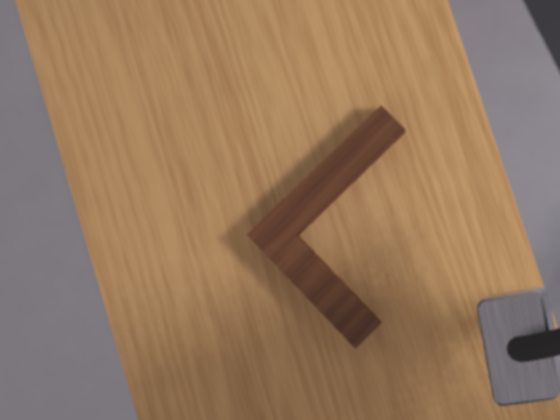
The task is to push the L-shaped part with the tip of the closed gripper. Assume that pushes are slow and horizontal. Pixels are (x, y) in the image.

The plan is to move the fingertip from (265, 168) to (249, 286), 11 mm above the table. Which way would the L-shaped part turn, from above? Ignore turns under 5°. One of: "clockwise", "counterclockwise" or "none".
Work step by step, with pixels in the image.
In the image, it goes mostly down.
The center of mass is at (327, 225).
The push's line passes left of the center of mass.
Pushing down, left of the center of mass, turns it counterclockwise.
Answer: counterclockwise
